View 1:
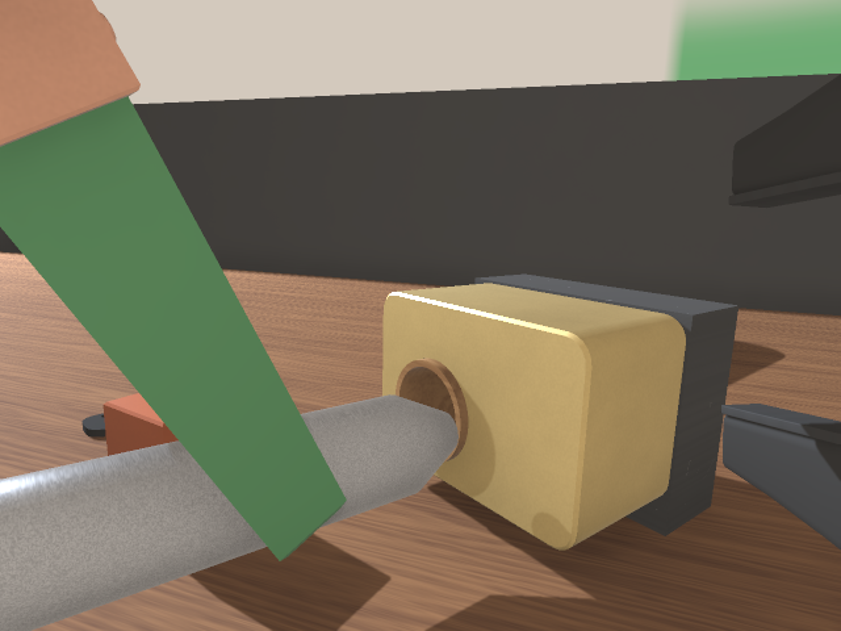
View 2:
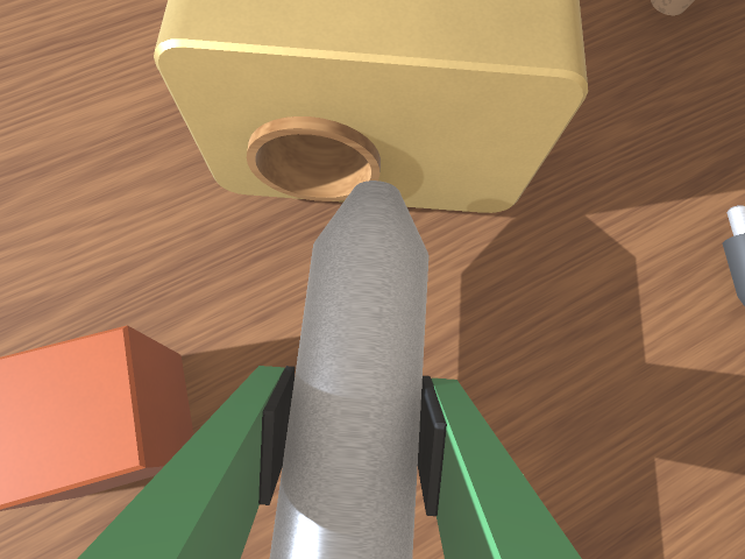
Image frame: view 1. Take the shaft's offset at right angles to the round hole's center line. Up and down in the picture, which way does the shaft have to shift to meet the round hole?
Up
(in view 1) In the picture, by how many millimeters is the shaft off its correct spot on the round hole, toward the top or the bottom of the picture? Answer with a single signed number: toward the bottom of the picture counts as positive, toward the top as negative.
+7.5 mm
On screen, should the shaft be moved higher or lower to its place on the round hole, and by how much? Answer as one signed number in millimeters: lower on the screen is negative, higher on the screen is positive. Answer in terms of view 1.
+7.5 mm
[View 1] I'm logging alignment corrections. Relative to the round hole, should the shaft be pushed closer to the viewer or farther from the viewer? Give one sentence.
It should be pushed farther from the viewer.
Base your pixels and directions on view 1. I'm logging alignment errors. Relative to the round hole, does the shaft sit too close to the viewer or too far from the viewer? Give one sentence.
It sits too close to the viewer.
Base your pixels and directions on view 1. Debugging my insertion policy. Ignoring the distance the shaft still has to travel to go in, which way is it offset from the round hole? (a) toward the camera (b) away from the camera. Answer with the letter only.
a
